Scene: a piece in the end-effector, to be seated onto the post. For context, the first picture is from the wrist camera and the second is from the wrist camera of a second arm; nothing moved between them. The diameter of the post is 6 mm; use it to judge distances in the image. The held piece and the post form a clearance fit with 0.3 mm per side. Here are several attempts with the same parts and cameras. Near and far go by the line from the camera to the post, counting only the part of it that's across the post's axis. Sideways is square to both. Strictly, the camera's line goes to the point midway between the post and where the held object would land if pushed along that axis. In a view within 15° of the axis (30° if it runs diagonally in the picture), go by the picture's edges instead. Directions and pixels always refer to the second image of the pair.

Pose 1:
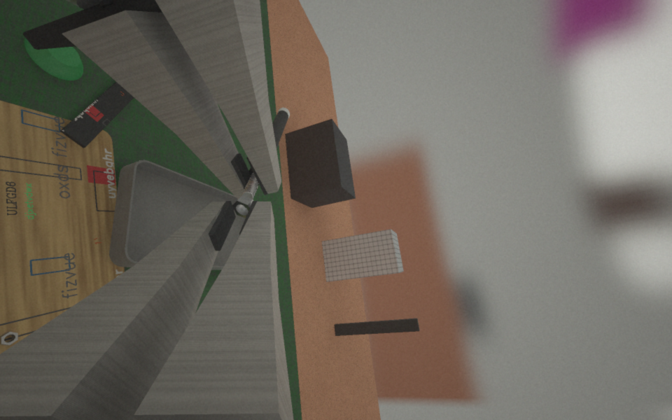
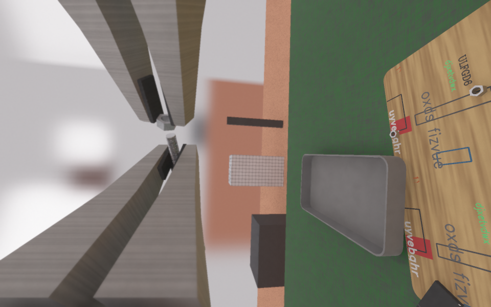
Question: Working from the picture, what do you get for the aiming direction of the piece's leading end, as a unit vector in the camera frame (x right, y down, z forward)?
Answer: [-0.26, 0.74, 0.62]

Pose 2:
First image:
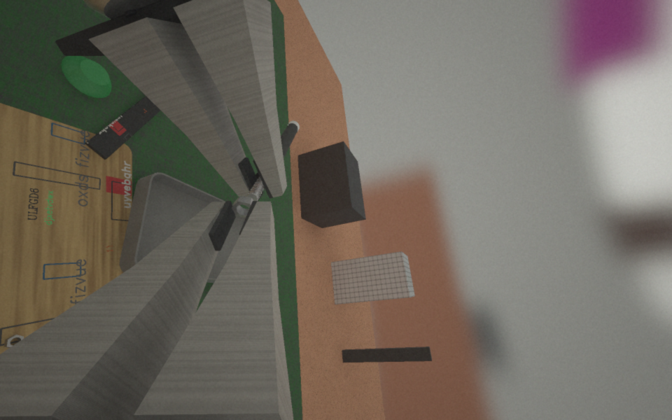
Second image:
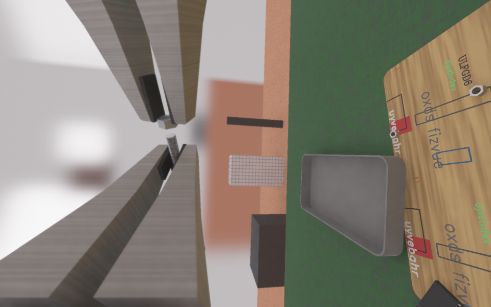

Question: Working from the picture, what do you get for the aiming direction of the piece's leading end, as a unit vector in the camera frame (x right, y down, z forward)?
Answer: [0.02, 0.86, 0.51]

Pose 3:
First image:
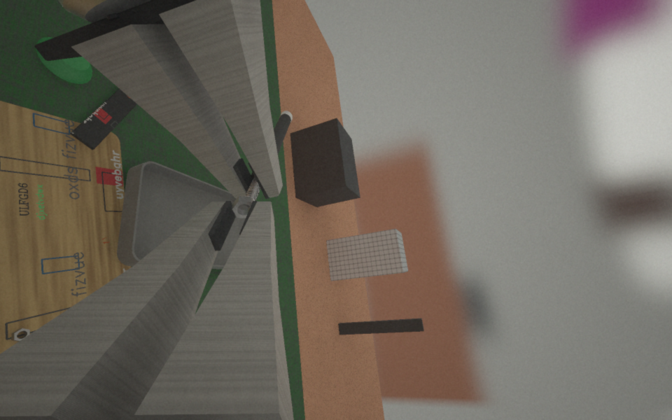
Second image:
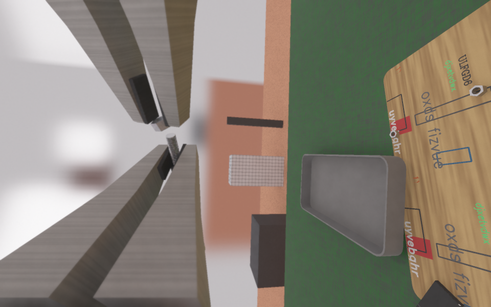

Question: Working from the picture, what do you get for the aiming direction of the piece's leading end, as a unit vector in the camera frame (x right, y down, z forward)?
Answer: [0.33, 0.78, 0.54]

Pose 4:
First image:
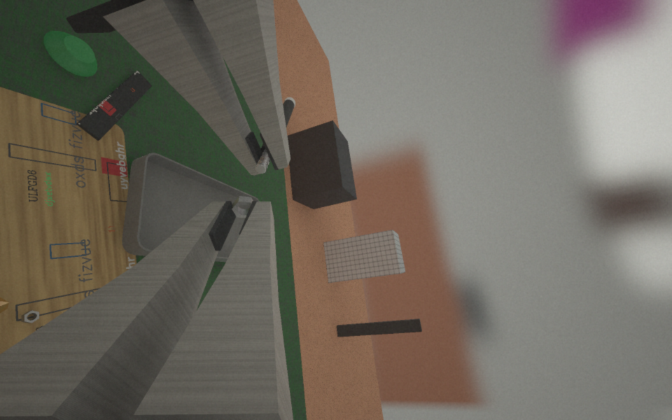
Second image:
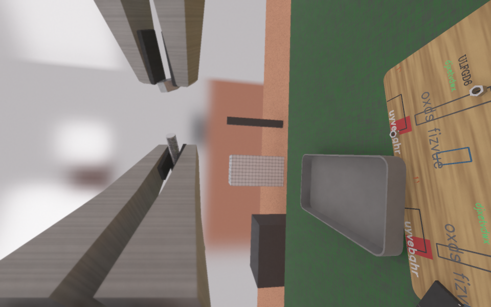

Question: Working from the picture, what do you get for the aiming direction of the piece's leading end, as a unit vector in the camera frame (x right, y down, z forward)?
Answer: [0.20, 0.82, 0.53]

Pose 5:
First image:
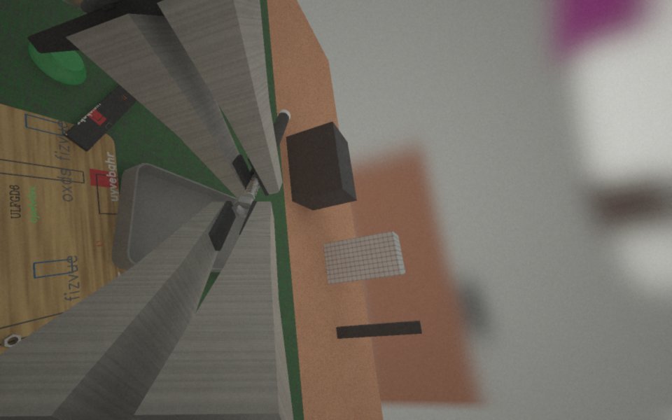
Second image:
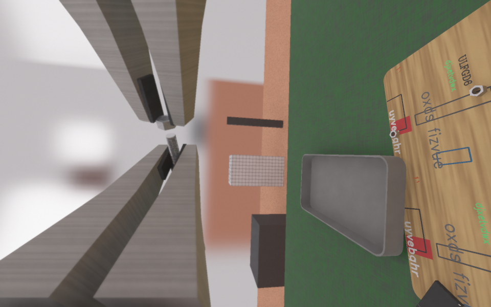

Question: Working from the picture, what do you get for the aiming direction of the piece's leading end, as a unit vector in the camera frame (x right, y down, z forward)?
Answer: [0.00, 0.82, 0.58]

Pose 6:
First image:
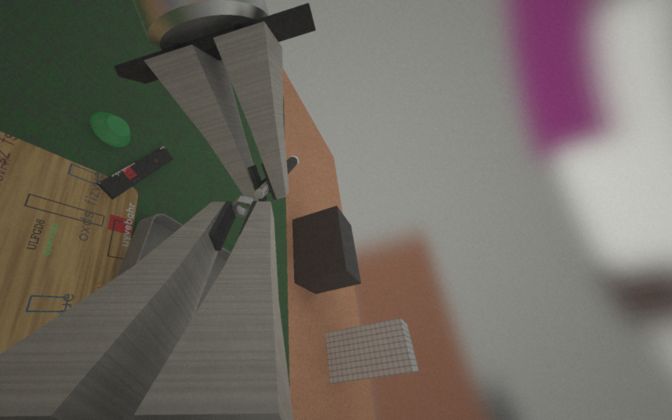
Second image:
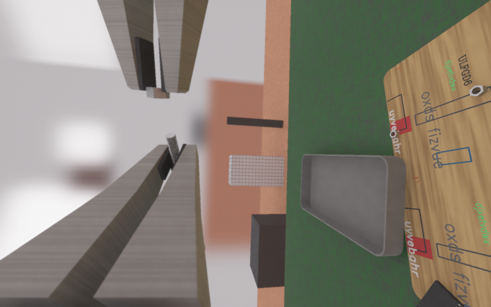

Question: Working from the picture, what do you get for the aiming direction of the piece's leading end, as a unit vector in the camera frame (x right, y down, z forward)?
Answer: [-0.07, 0.95, 0.29]
